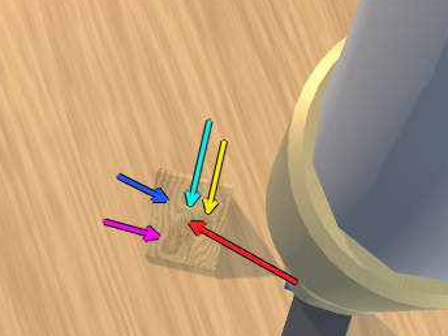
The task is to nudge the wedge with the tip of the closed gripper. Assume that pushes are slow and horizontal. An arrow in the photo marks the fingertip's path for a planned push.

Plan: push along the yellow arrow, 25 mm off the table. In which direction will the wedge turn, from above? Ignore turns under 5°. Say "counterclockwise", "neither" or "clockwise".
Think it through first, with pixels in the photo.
The push goes from (224, 142) to (208, 211).
In the photo, it goes mostly down.
The center of mass is at (189, 212). Projected to the push's height, it's at (188, 207).
The push's line passes right of the center of mass.
Pushing down, right of the center of mass, turns it clockwise.
Answer: clockwise
